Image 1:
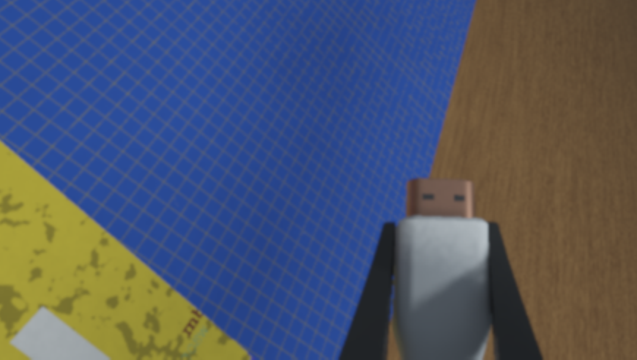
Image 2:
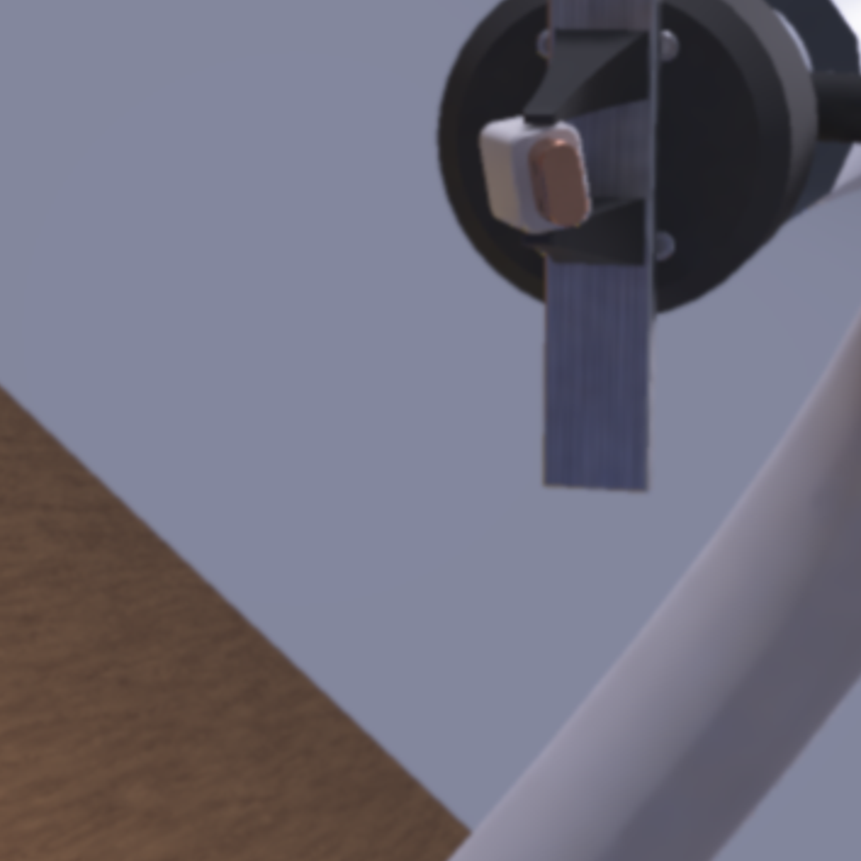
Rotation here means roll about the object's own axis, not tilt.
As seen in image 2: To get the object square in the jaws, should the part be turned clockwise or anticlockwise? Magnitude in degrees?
10.6 deg clockwise
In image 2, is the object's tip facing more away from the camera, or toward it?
Toward
